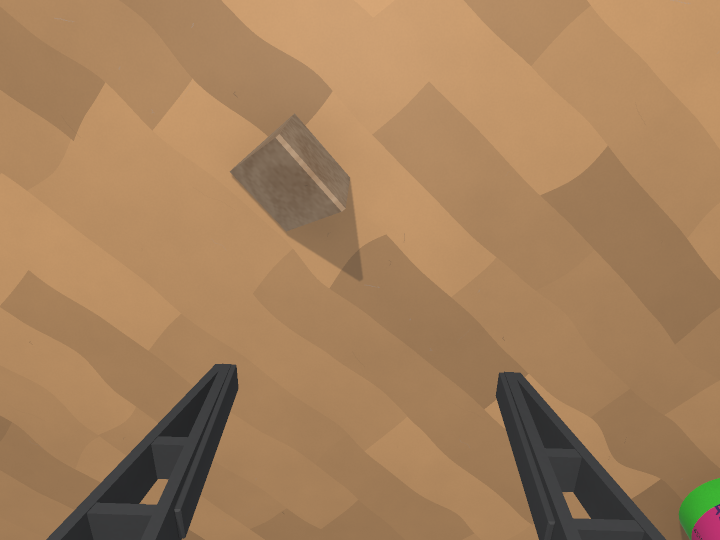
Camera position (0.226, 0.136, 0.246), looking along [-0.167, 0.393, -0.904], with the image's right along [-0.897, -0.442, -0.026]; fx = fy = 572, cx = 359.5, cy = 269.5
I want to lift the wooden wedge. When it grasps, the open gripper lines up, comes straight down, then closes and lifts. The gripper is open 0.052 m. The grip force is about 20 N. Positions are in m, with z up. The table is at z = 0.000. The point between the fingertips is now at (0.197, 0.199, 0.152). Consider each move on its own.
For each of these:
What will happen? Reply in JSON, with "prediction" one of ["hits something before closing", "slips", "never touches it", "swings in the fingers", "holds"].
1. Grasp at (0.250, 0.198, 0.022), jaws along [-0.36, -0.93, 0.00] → {"prediction": "never touches it"}
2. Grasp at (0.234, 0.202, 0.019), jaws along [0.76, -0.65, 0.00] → {"prediction": "hits something before closing"}
